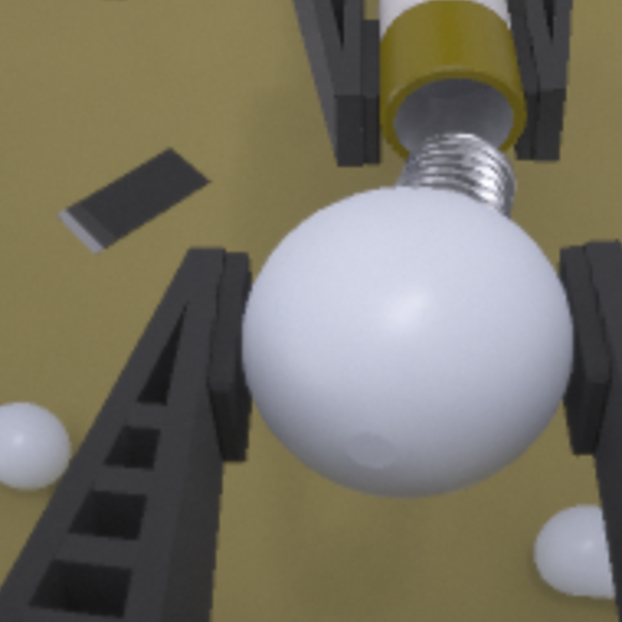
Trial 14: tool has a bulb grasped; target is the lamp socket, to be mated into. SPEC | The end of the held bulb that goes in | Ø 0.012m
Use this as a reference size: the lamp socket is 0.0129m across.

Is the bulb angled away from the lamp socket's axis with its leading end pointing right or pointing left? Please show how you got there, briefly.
Leading end at (459, 179)
30 mm back along its center line: (401, 361)
If it were straight, that would be at (482, 417)
The difference has a component of 73.9 px left
At about 12.46 px/mm, that's 73.9 / 12.46 = 5.9 mm
Its rear end leans asin(5.9 / 30) = 11° that way, so its leading end points right
So: Right

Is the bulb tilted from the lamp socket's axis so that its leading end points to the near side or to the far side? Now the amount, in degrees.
14° to the far side

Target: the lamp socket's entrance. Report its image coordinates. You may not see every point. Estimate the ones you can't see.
(453, 122)

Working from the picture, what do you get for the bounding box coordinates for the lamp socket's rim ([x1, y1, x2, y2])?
[395, 78, 512, 164]

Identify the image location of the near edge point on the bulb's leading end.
(457, 131)

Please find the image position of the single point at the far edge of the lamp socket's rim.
(457, 164)

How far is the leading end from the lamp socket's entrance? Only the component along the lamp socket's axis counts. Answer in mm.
9.0 mm

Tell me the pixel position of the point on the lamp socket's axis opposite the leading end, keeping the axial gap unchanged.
(459, 179)

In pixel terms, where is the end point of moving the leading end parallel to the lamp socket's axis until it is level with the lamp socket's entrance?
(453, 122)
